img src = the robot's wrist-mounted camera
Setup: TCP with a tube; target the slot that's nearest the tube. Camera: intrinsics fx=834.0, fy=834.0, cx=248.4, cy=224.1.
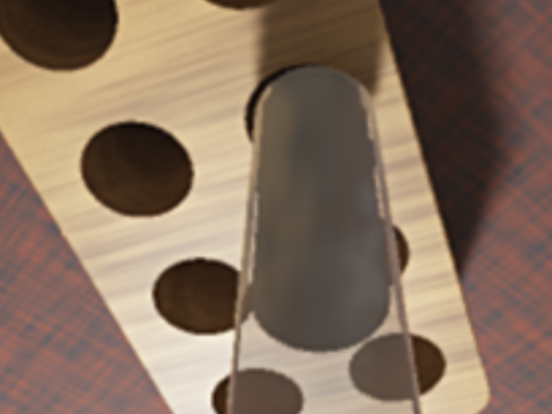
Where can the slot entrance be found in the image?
[304, 119]
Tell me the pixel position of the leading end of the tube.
[315, 120]
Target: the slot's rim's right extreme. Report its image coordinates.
[364, 114]
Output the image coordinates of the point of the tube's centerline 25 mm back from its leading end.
[316, 180]
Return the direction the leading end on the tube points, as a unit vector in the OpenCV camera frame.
[0.05, -0.58, 0.81]
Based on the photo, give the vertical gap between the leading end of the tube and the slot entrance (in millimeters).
4.2
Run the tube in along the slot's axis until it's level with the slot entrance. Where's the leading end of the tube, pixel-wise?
[314, 111]
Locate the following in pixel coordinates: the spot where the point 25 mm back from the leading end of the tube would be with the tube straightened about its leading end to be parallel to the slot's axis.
[320, 180]
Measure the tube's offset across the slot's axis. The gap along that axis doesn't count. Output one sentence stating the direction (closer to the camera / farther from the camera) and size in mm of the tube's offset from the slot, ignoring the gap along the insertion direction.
The tube is 1.9 mm closer to the camera.
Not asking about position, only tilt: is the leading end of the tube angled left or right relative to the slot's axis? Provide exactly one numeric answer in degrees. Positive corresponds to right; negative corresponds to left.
1.4
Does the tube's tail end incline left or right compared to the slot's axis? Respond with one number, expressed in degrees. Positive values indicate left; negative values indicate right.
1.4
